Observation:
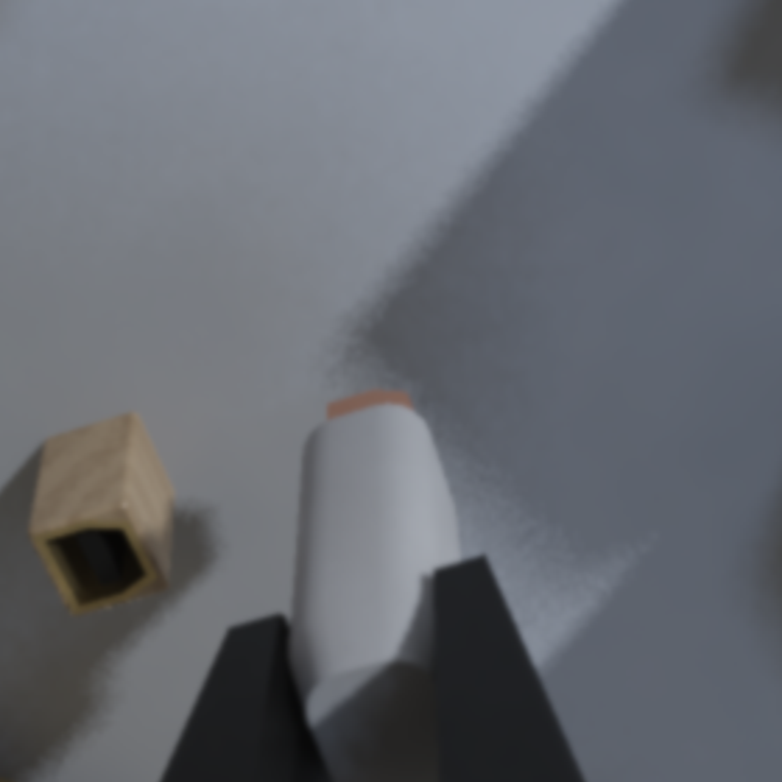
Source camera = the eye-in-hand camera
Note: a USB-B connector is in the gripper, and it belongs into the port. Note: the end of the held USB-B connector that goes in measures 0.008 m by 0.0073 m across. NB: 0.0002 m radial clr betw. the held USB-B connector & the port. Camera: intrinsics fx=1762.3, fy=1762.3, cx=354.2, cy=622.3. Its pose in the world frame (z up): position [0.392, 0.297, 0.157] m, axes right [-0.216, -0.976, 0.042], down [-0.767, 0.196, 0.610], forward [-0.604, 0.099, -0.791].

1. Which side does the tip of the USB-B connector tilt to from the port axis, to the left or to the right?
Right
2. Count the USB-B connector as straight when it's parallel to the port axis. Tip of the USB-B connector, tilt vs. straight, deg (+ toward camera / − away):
-7.7°
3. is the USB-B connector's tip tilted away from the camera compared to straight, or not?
yes
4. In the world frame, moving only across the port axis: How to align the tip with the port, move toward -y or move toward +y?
+y
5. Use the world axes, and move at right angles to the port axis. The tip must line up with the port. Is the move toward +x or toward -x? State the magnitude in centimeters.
0.86 cm -x
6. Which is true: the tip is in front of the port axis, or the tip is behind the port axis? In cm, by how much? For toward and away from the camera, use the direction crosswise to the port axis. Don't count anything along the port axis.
1.63 cm in front
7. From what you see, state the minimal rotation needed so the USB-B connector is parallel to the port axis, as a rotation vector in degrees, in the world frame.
[1, -8, 0]
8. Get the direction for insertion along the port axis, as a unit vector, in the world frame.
[0.00, 0.00, -1.00]
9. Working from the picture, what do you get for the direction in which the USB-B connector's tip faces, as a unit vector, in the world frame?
[-0.14, -0.01, -0.99]
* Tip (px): [378, 429]
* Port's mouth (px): [98, 562]
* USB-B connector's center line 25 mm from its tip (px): [381, 555]
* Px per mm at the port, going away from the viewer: 8.4
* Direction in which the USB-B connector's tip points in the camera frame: [0.00, -0.50, 0.87]
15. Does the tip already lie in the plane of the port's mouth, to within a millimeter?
Yes
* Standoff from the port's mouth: 0.07 cm
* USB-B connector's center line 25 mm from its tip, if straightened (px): [394, 591]
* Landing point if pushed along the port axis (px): [378, 425]
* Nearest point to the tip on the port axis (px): [98, 567]
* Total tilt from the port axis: 8.2°
